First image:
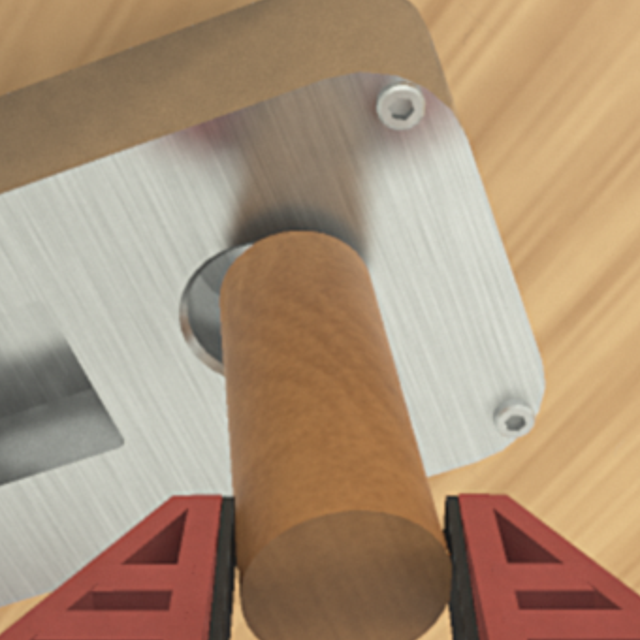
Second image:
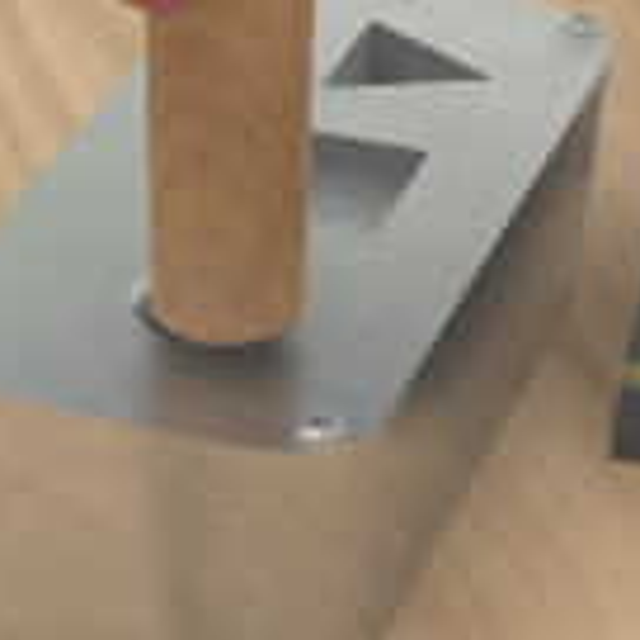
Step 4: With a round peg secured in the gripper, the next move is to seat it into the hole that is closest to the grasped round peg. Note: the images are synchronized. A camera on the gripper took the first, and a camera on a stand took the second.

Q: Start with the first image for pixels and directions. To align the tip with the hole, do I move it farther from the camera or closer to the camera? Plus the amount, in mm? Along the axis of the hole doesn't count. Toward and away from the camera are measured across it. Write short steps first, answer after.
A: The first image: tip at [296, 298], hole at [265, 315]
The second image: tip at [227, 301], hole at [216, 303]
Let g be the gap along the axis, d the offset away from the first image's camera, and s the offset to the right in the first image
s ≈ 3.7 mm
In the first image it looks -2.0 mm out along the axis: 0.55 g + 0.83 d - 0.02 s = -2.0
In the second image it looks 0.2 mm out along the axis: 0.89 g + 0.28 d - 0.36 s = 0.2
Solving: g = 3.1 mm, d = -4.4 mm
Answer: farther, 4.4 mm
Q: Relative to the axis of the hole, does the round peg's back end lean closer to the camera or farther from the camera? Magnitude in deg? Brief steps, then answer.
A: Tip at [296, 298]
30 mm back along its center line: [327, 475]
If it were straight, that would be at [304, 476]
The difference has a component of 0.3 px farther from the camera
At about 8.41 px/mm, that's 0.3 / 8.41 = 0.0 mm
Its back end leans asin(0.0 / 30) = 0° that way
Answer: 0 degrees
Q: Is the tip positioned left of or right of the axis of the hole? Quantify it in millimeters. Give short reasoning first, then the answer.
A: Tip at [296, 298], hole at [265, 315]
Gap along the axis ≈ 3.1 mm
Pushed straight in, it lands at [296, 283]
Its miss has a component of 31.6 px right
Scale that way ≈ 8.59 px/mm
Offset = 31.6 / 8.59 = 3.7 mm
Answer: right, 3.7 mm
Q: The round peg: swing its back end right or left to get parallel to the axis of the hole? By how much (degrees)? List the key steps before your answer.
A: Tip at [296, 298]
30 mm back along its center line: [327, 475]
If it were straight, that would be at [304, 476]
The difference has a component of 22.9 px right
At about 10.94 px/mm, that's 22.9 / 10.94 = 2.1 mm
Its back end leans asin(2.1 / 30) = 4° that way, so its tip points left
Answer: left, 4 degrees
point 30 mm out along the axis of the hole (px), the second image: [231, 30]
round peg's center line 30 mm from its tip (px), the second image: [229, 29]
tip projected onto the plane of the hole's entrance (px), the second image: [225, 327]
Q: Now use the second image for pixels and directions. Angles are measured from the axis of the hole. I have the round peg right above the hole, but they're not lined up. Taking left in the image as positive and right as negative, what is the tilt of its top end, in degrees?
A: 3°
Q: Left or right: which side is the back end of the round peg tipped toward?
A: Left
